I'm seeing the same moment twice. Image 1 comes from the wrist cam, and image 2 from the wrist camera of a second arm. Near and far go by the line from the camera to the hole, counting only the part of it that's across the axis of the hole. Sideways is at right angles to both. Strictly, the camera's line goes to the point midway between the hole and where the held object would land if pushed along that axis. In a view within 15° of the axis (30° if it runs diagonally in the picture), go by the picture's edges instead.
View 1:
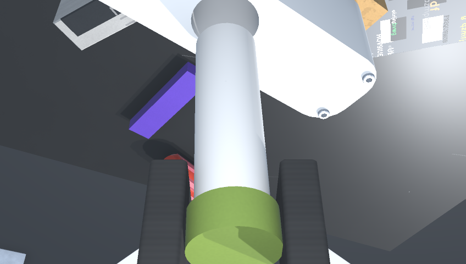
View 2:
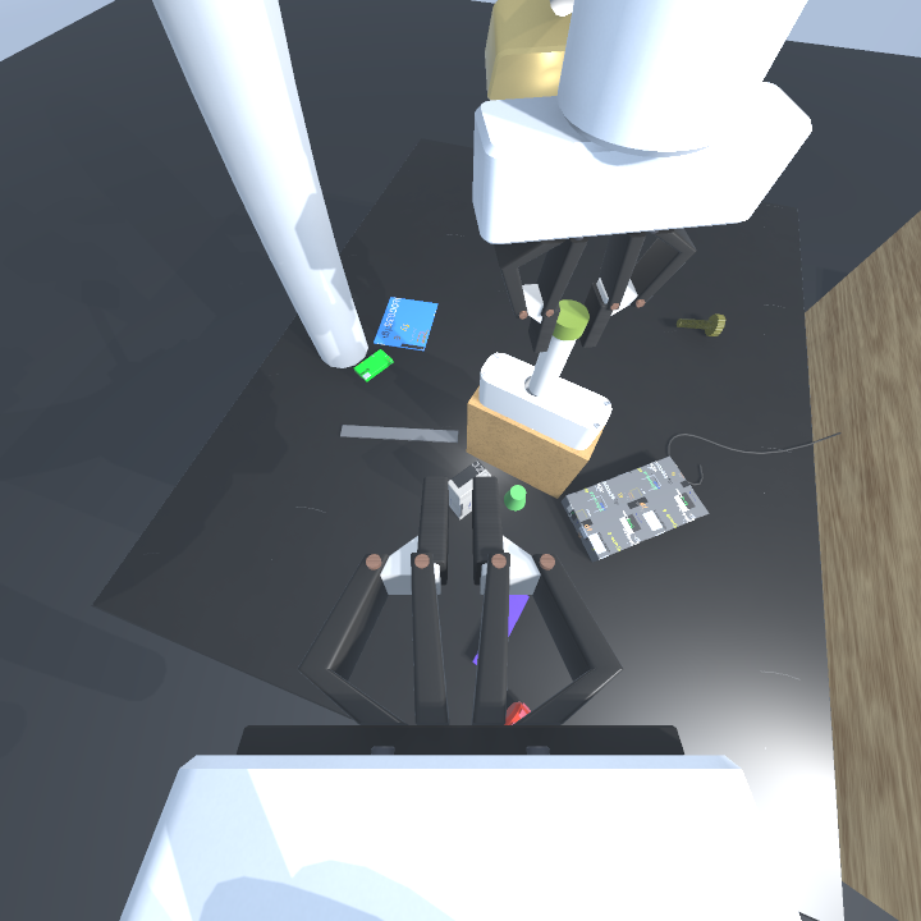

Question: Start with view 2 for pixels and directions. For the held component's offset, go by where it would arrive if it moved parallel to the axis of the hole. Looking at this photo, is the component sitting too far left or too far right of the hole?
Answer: It's sitting too far right.
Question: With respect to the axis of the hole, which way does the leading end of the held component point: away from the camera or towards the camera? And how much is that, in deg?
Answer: towards, 1 degree
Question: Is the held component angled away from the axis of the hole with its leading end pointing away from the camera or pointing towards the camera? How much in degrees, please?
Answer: towards, 1 degree
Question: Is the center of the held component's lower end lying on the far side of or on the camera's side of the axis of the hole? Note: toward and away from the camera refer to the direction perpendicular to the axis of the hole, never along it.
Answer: camera's side
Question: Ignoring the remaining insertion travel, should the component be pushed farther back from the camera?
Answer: Yes.
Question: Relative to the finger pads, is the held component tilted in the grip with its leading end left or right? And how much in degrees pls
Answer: left, 2 degrees
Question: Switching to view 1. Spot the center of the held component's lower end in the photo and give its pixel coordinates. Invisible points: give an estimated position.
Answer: [225, 45]
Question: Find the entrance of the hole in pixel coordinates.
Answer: [225, 21]
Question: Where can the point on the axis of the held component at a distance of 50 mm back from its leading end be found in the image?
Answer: [230, 165]
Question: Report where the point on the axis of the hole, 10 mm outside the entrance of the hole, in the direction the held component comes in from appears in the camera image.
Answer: [224, 41]
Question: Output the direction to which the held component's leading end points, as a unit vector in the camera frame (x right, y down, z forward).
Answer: [-0.04, -0.75, 0.65]
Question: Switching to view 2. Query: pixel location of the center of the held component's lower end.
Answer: [540, 387]
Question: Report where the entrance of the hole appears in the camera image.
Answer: [537, 385]
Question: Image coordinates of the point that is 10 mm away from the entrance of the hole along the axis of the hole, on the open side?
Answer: [540, 378]
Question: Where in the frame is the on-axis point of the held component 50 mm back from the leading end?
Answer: [558, 343]
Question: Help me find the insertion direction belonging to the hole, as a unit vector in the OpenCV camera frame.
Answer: [0.00, 0.40, 0.91]
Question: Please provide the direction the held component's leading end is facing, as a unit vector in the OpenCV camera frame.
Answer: [-0.03, 0.41, 0.91]
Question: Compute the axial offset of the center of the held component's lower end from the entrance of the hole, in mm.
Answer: 5 mm
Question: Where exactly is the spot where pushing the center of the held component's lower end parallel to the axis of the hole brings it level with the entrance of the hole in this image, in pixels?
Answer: [539, 391]
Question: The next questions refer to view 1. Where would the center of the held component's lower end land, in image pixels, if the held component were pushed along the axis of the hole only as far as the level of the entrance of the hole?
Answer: [225, 35]
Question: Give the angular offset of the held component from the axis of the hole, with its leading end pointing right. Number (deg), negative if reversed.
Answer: -2
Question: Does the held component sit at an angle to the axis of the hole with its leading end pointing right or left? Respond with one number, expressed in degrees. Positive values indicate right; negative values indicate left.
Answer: -2
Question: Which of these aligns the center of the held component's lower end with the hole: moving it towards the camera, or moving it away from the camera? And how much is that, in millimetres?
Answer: towards, 6 mm
